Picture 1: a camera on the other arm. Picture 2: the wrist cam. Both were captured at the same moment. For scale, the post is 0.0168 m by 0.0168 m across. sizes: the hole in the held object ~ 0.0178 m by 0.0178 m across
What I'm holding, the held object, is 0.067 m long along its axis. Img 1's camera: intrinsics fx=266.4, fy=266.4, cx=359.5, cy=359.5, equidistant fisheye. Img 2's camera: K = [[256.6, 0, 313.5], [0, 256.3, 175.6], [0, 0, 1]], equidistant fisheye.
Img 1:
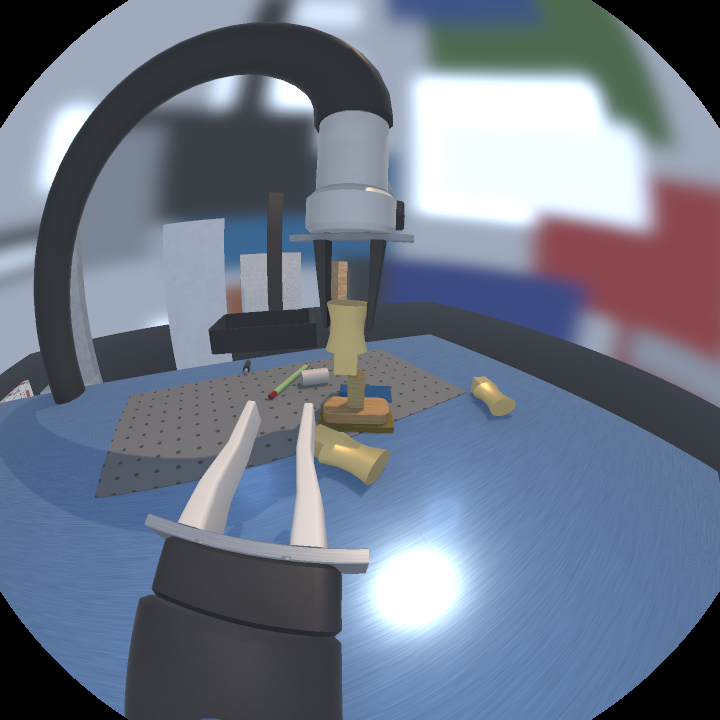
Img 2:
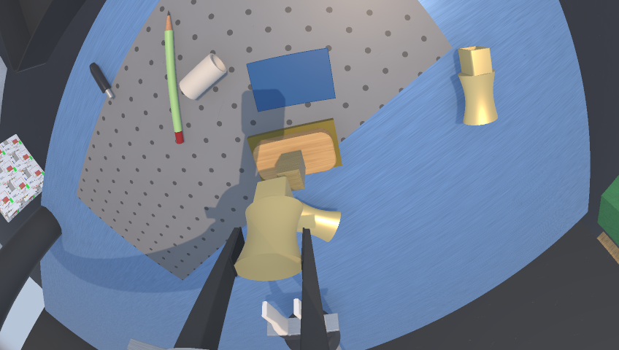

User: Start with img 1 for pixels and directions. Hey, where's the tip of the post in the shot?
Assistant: (356, 372)
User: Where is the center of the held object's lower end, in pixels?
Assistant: (345, 369)
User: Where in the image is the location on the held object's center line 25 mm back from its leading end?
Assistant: (346, 346)
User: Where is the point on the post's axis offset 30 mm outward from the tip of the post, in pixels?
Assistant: (357, 343)
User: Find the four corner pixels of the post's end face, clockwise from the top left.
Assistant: (350, 369), (362, 370), (363, 375), (349, 375)
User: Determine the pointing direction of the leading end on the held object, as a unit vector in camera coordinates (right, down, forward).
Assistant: [-0.06, 0.90, 0.43]
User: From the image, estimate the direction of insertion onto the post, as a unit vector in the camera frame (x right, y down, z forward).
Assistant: [-0.03, 0.94, 0.35]
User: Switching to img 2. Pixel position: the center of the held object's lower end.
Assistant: (275, 191)
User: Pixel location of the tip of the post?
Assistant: (290, 182)
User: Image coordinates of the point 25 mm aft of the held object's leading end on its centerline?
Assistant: (273, 214)
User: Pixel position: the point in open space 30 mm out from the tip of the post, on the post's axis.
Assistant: (286, 208)
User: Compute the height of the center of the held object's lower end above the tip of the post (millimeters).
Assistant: 3.7
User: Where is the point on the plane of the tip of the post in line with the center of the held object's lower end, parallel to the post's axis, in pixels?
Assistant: (276, 188)
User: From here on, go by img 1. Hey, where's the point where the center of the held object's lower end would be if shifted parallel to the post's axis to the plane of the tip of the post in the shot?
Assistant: (345, 373)
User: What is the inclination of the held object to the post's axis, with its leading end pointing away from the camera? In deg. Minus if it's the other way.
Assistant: +5
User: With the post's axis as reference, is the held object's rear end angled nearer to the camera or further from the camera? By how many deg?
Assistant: 5 degrees nearer
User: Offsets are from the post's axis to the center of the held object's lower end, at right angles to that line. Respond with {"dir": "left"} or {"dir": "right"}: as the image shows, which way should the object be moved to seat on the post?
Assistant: {"dir": "right"}
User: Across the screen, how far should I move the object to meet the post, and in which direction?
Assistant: 10.9 mm to the right
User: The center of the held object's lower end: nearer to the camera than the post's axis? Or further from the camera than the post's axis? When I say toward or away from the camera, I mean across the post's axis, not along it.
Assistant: Nearer
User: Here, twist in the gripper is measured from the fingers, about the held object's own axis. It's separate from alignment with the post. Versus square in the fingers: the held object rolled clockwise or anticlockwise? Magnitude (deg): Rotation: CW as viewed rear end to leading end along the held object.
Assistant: 12 degrees anticlockwise
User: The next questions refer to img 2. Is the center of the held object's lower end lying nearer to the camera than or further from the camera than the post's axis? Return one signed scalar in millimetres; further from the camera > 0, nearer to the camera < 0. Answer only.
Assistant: +6.7
